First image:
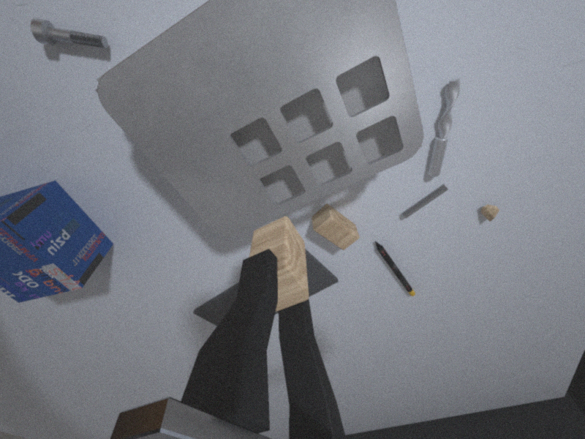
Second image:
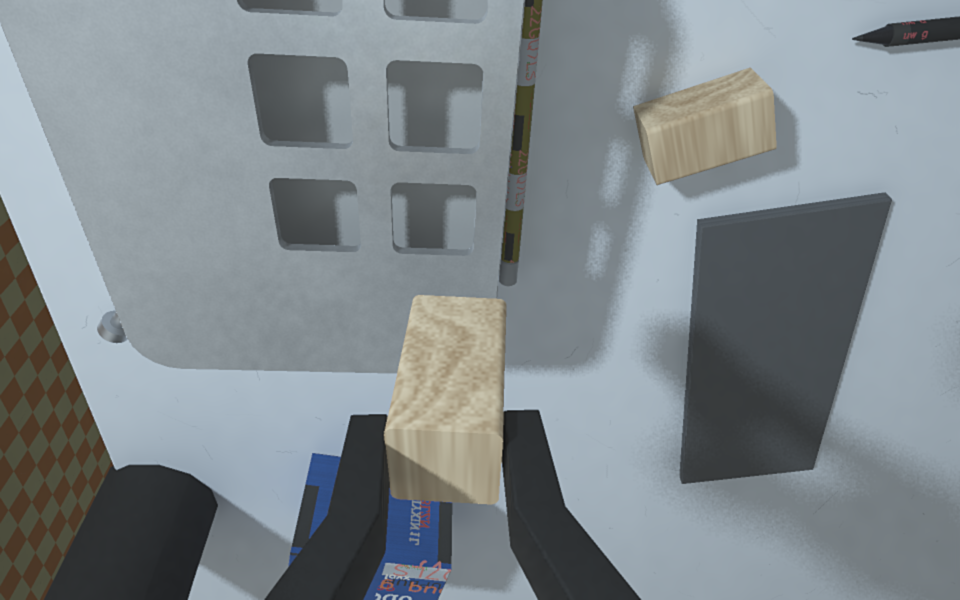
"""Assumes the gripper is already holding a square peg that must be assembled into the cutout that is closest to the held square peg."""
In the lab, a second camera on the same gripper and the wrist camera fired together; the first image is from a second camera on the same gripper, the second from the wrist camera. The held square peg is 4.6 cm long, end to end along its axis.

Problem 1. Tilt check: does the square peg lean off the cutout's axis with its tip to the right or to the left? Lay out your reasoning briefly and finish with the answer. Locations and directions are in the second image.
Tip at (459, 332)
30 mm back along its center line: (450, 414)
If it were straight, that would be at (459, 416)
The difference has a component of 9.2 px to the left
At about 4.15 px/mm, that's 9.2 / 4.15 = 2.2 mm
Its rear end leans asin(2.2 / 30) = 4° that way, so its tip points to the right
=> Right

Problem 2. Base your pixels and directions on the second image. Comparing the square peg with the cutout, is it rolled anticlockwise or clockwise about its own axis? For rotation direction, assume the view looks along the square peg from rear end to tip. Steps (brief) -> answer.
Across its tip, its midline runs from (414, 330) to (504, 334)
Matched to the cutout, that would run from (414, 329) to (504, 335)
So it's rolled about 2° anticlockwise
=> Anticlockwise

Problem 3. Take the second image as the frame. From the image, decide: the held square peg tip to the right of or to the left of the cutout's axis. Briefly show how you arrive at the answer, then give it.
Tip at (459, 332), cutout at (433, 220)
Gap along the axis ≈ 45.6 mm
Pushed straight in, it lands at (459, 240)
Its miss has a component of 26.9 px to the right
Scale that way ≈ 3.04 px/mm
Offset = 26.9 / 3.04 = 8.8 mm
=> Right

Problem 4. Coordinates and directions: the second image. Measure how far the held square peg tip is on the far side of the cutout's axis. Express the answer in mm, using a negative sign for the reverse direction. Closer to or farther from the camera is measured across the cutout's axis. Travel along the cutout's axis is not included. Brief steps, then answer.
The second image: tip at (459, 332), cutout at (433, 220)
The first image: tip at (279, 237), cutout at (282, 186)
Let g be the gap along the axis, d the offset away from the second image's camera, and s the offset to the right in the second image
s ≈ 8.9 mm
In the second image it looks 30.3 mm out along the axis: 0.53 g + 0.85 d - 0.03 s = 30.3
In the first image it looks -2.5 mm across the axis (right is positive): -0.89 d + 0.46 s = -2.5
Solving: g = 45.8 mm, d = 7.4 mm
=> 7.4

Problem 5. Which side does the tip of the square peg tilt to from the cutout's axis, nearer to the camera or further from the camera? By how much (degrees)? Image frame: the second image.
1° further

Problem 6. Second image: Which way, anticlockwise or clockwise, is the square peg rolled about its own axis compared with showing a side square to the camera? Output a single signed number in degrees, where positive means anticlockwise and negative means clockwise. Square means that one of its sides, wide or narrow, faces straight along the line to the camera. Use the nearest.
5
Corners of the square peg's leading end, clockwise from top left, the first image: (252, 231), (286, 215), (305, 243), (272, 257)
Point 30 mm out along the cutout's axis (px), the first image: (283, 209)
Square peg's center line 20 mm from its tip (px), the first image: (278, 258)
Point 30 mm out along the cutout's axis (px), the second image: (429, 276)
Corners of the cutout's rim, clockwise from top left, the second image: (390, 182), (477, 185), (473, 256), (392, 253)
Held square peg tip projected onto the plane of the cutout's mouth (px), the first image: (279, 198)
